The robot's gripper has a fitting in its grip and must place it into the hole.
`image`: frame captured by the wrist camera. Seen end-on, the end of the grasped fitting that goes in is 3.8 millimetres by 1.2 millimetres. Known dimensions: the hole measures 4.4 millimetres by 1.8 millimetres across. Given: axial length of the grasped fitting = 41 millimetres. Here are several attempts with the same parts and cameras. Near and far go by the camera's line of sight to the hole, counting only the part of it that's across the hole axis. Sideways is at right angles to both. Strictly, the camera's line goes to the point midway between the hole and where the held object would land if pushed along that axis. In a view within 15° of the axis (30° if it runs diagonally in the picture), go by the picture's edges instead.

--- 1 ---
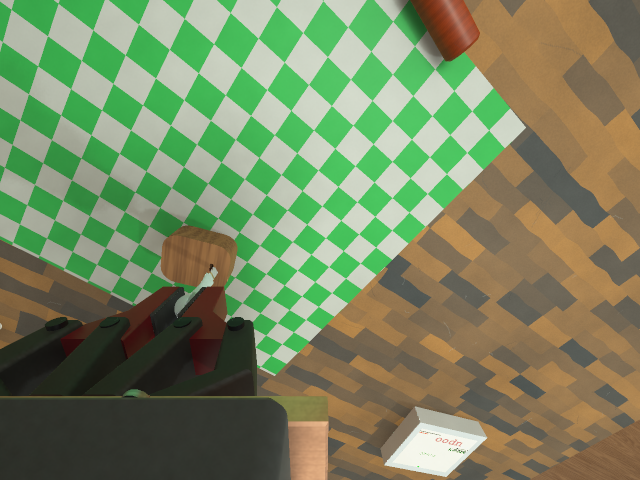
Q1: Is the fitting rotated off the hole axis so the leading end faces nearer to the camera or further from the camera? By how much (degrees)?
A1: 8° further

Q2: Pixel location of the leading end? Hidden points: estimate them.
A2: (215, 270)

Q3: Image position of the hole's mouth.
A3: (211, 267)

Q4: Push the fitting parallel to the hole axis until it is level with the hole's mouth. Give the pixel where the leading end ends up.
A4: (215, 269)

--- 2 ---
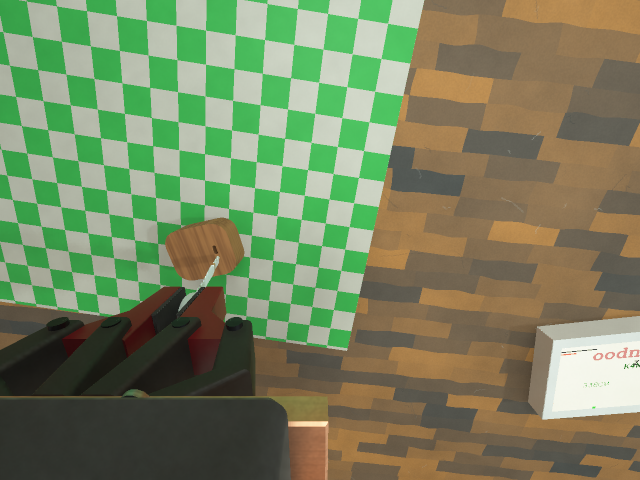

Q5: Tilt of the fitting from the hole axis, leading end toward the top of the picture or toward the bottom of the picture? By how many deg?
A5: 11° up

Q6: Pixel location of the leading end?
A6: (218, 259)

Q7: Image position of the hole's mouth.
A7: (214, 249)

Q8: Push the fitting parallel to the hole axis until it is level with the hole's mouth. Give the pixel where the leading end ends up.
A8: (219, 257)

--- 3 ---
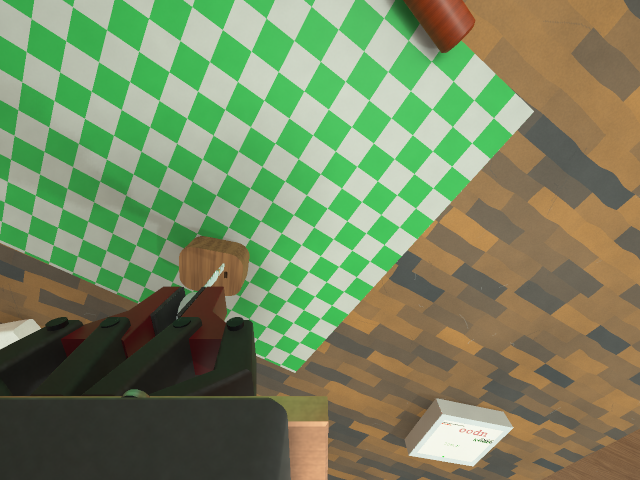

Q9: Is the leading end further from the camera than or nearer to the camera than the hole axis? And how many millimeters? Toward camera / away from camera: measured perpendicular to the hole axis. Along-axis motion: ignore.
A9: 7.3 mm nearer

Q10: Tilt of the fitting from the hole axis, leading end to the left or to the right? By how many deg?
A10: 3° right

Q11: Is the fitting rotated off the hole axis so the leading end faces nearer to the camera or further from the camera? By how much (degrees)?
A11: 3° further

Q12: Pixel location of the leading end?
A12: (223, 266)

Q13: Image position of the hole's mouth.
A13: (225, 275)

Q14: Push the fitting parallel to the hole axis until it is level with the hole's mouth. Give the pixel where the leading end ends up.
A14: (225, 262)

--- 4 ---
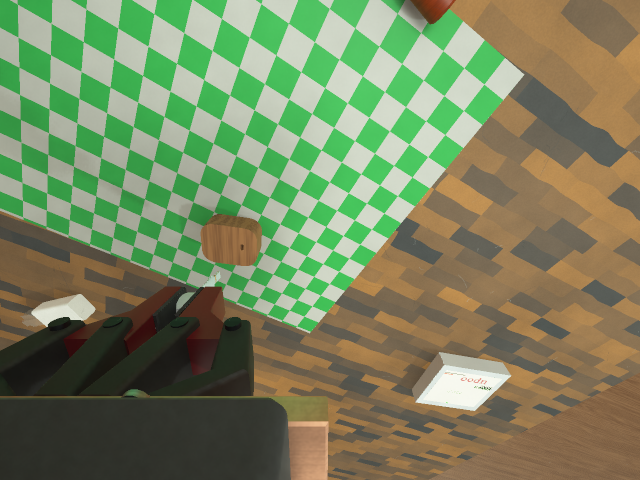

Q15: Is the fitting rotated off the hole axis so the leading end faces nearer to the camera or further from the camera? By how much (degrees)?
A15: 18° further

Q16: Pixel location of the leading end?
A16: (219, 274)

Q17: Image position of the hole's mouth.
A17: (242, 247)

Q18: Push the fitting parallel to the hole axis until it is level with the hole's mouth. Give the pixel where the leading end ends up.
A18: (234, 246)

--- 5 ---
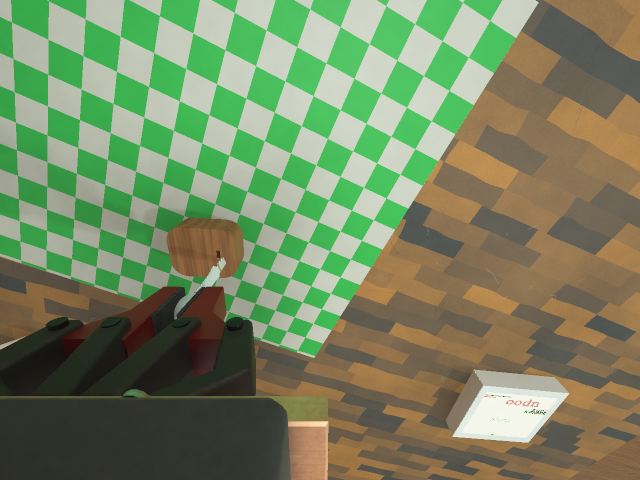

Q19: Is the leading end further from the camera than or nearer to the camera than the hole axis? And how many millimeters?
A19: 1.2 mm further

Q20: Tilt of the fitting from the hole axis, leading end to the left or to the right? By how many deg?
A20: 0°

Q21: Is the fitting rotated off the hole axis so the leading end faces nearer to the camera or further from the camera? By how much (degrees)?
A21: 3° nearer

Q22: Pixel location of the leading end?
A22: (223, 260)

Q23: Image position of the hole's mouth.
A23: (218, 254)

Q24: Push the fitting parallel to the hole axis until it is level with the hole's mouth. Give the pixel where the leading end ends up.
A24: (223, 260)

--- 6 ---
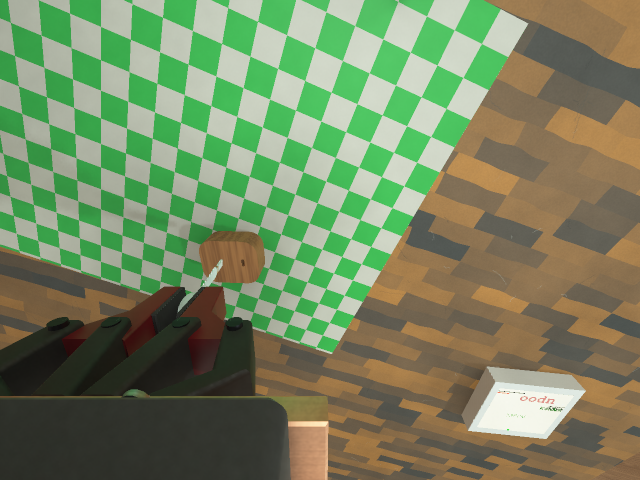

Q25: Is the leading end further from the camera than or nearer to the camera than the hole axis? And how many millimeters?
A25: 3.8 mm nearer

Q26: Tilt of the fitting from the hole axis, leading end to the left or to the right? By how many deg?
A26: 2° left

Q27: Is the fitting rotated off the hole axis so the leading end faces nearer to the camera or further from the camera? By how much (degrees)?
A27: 2° further

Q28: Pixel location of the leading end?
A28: (221, 262)

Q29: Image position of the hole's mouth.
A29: (242, 263)

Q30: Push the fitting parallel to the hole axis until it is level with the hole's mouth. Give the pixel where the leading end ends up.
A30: (231, 249)

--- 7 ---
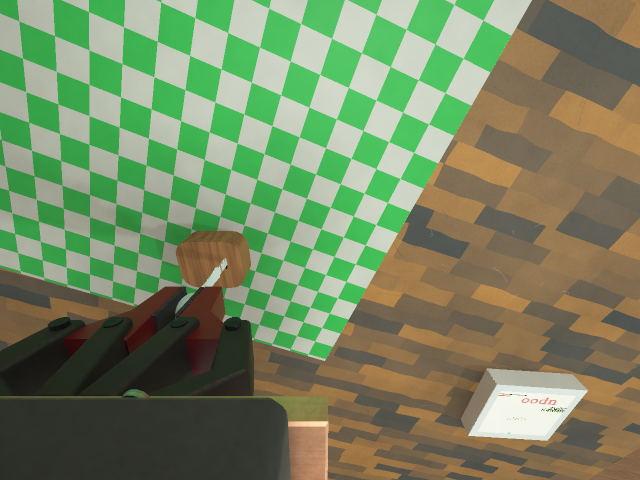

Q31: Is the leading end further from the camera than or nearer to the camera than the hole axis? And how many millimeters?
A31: 3.3 mm nearer

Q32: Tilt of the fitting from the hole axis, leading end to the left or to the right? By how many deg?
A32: 2° right

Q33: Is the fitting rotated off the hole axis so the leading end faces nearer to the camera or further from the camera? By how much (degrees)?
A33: 2° nearer

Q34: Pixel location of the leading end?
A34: (225, 261)

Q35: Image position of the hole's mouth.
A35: (225, 265)

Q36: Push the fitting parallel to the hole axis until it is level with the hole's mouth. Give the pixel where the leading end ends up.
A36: (226, 260)

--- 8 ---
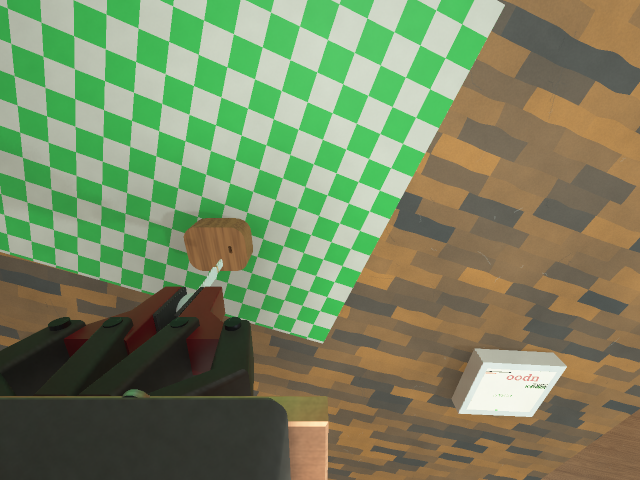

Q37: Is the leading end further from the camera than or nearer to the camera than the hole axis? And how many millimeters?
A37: 0.0 mm

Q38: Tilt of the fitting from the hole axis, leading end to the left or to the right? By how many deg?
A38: 0°

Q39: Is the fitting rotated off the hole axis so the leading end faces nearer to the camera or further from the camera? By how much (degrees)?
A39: 0°

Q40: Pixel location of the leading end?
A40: (221, 262)

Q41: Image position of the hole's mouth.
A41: (230, 249)

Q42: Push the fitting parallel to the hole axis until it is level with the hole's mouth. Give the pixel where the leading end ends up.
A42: (230, 249)
